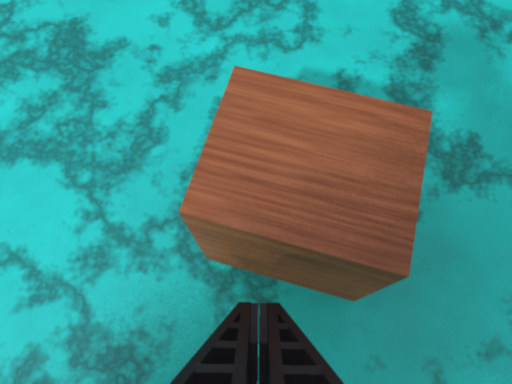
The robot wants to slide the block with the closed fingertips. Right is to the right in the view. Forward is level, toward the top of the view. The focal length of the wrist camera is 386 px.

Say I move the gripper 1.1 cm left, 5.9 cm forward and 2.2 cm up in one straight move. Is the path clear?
No.

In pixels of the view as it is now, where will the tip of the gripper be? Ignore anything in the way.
[222, 122]

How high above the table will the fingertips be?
7.7 cm

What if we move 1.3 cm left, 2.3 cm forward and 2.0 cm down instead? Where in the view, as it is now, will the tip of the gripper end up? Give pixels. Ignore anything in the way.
[224, 263]
